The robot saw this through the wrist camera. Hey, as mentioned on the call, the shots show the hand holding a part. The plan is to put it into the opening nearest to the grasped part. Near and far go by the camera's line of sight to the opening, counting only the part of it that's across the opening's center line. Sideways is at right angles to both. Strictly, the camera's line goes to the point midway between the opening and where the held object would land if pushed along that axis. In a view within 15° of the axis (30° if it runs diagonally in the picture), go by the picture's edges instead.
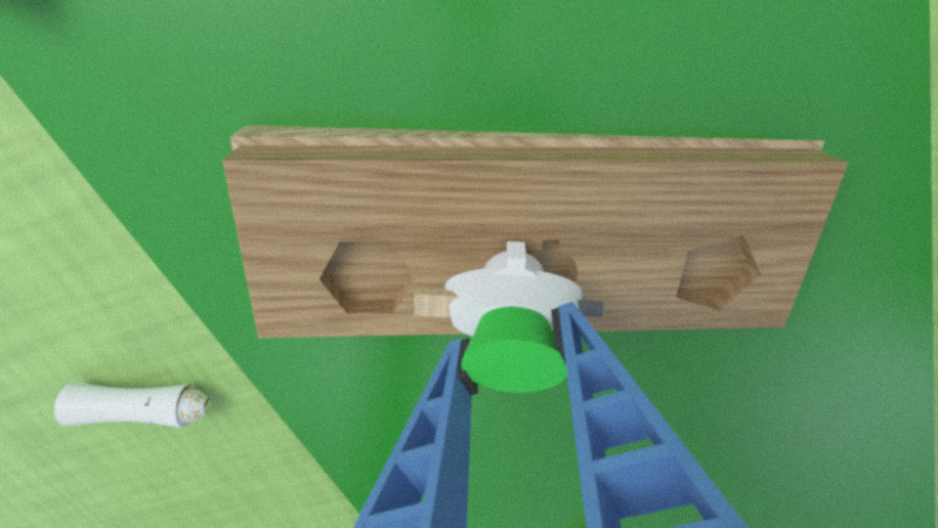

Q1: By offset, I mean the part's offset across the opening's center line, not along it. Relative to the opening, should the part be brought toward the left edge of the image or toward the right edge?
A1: It should be brought toward the right edge.

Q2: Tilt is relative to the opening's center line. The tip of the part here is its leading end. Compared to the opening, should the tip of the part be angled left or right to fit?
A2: Left.

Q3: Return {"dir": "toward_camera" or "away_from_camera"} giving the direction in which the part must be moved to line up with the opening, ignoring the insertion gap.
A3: {"dir": "away_from_camera"}
